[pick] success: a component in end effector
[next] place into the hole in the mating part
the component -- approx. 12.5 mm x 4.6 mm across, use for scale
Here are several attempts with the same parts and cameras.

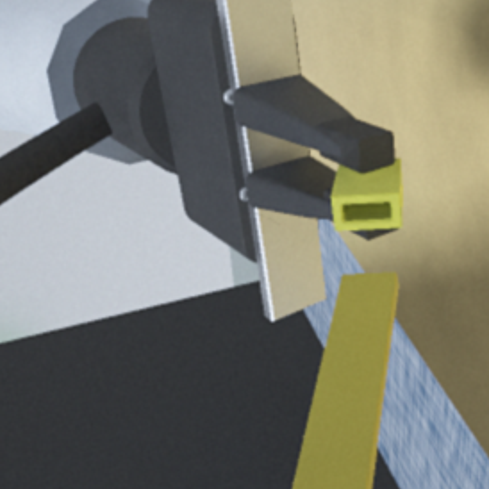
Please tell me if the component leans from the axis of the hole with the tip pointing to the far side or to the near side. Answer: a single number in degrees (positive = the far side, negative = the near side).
-11
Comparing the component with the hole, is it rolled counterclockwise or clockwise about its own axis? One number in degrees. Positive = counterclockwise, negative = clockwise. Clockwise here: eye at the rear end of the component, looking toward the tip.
1
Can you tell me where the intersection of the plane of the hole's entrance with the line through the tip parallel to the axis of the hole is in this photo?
(376, 216)
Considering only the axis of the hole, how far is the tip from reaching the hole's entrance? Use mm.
36.3 mm

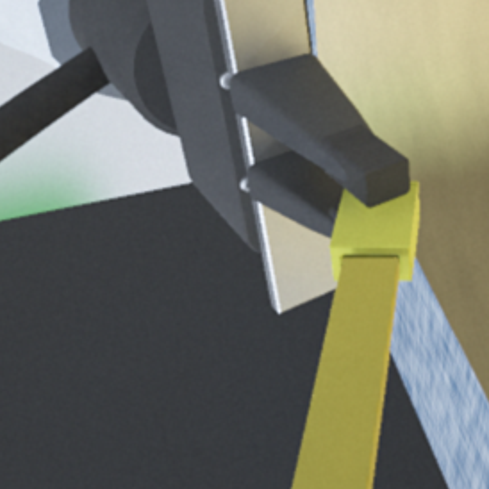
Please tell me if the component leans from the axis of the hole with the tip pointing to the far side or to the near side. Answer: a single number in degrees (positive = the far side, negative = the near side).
-3
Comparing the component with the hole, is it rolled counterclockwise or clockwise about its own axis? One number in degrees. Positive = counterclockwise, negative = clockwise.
1
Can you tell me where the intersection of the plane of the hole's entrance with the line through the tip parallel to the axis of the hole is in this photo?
(373, 256)
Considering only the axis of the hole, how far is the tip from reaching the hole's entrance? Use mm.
3.3 mm

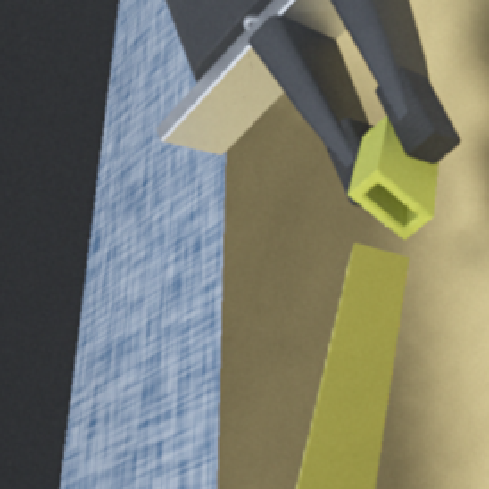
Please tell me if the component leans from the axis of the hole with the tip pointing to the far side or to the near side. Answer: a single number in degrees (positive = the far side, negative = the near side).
-6
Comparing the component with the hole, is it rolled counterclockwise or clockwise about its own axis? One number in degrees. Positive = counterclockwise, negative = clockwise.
27
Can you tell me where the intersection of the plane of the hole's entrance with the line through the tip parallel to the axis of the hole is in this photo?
(386, 218)
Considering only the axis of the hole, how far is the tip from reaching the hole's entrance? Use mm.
15.1 mm

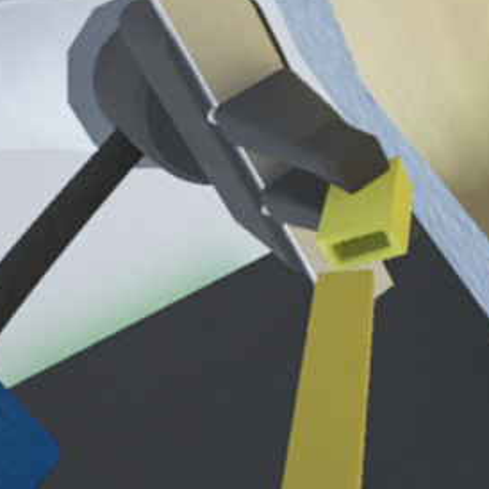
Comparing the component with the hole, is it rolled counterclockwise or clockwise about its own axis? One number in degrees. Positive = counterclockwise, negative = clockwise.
-17
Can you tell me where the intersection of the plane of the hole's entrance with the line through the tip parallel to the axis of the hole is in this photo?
(349, 263)
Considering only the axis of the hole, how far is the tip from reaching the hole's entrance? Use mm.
5.6 mm
